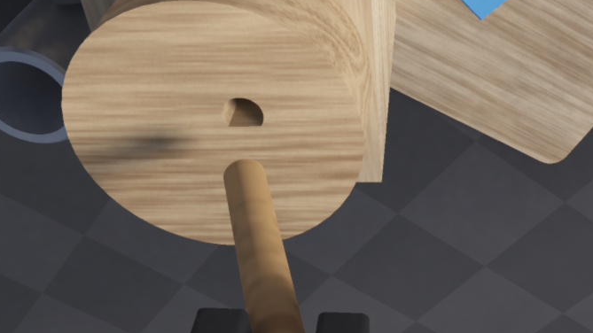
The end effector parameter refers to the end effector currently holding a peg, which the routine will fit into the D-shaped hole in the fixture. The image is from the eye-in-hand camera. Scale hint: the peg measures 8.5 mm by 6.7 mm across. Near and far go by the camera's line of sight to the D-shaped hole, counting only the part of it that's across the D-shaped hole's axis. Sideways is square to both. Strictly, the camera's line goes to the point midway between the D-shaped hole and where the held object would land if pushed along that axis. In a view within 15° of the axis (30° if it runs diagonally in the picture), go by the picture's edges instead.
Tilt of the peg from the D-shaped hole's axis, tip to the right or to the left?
Left

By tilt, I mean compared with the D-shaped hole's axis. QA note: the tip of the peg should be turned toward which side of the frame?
Right

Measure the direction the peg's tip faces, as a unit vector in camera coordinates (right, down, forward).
[-0.29, -0.57, 0.77]

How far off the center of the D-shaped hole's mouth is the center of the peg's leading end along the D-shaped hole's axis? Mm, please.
19 mm

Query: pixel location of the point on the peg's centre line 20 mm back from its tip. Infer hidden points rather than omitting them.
(257, 236)

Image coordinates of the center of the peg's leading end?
(244, 174)

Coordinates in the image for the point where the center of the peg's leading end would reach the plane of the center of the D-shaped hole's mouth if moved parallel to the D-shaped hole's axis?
(261, 121)

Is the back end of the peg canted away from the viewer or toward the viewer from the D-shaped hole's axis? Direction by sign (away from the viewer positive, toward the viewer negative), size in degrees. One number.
-8

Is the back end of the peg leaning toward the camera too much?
Yes

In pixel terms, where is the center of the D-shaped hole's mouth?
(242, 115)

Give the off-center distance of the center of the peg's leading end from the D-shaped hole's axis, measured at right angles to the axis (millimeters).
4 mm
